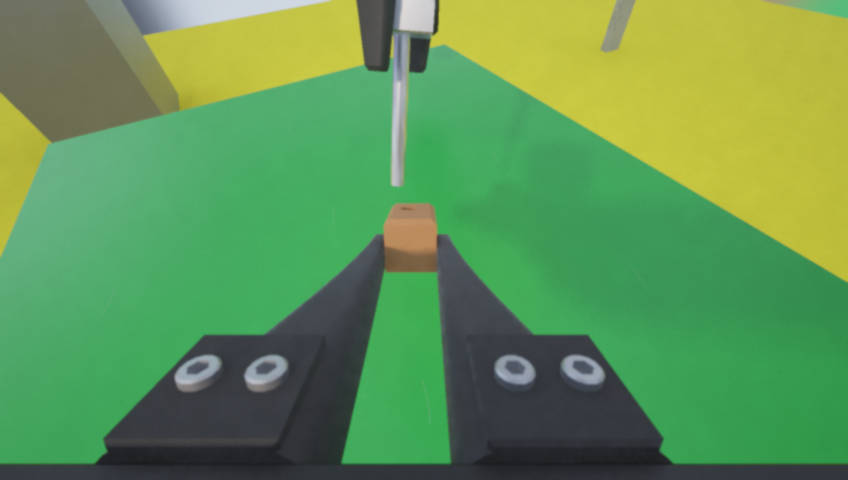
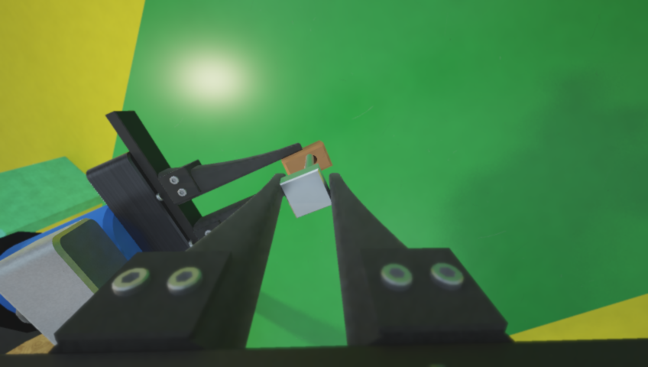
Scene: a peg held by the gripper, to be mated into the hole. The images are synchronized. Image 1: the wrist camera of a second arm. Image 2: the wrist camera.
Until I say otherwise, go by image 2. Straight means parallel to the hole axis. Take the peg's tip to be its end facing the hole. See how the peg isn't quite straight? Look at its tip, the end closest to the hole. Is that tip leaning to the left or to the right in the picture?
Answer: Right

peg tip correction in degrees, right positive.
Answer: -8

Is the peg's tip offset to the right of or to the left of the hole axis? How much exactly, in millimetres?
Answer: 2.6 mm left

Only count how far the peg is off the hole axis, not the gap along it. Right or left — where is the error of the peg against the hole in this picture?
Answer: Left

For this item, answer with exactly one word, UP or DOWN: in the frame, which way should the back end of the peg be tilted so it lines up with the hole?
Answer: UP

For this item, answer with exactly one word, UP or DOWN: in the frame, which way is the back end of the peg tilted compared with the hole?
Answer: DOWN

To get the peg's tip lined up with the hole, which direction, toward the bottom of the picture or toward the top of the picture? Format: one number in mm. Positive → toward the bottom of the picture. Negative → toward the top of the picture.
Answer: 2.6
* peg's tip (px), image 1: (397, 184)
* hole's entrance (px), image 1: (408, 208)
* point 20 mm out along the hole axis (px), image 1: (407, 146)
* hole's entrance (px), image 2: (312, 159)
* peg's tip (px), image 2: (309, 157)
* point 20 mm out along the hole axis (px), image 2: (317, 166)
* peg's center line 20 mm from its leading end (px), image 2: (308, 169)
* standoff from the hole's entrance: 8.3 mm
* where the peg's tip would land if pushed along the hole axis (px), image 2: (308, 155)
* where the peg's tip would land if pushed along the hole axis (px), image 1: (398, 209)
